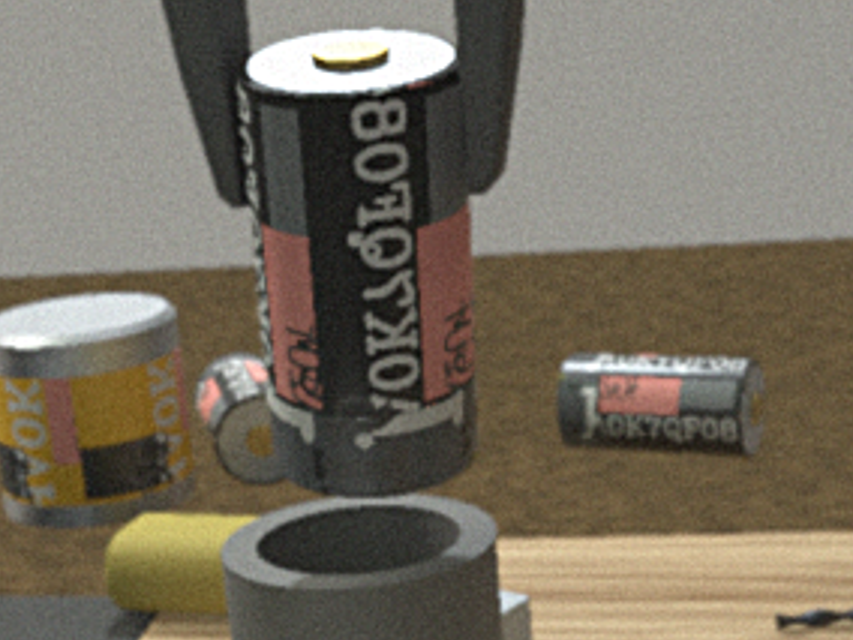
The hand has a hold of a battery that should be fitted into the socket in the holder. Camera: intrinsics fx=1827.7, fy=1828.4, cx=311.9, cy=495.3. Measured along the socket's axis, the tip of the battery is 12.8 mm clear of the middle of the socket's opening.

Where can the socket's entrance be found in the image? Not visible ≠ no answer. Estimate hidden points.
(358, 538)
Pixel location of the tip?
(376, 451)
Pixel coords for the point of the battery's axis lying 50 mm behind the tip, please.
(350, 59)
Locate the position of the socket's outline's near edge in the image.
(360, 574)
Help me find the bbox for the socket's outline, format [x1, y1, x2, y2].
[255, 504, 461, 575]
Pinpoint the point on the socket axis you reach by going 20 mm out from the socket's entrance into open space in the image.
(344, 390)
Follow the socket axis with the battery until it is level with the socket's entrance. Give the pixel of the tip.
(384, 546)
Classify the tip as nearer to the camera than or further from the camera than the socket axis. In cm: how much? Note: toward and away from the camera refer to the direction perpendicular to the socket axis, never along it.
Nearer, 0.41 cm
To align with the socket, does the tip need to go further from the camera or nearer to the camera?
Further
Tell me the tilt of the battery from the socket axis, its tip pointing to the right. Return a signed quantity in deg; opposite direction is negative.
-1
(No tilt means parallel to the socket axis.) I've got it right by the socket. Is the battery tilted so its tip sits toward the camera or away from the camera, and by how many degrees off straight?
Tip away from the camera, 11°
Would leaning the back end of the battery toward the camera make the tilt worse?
Yes
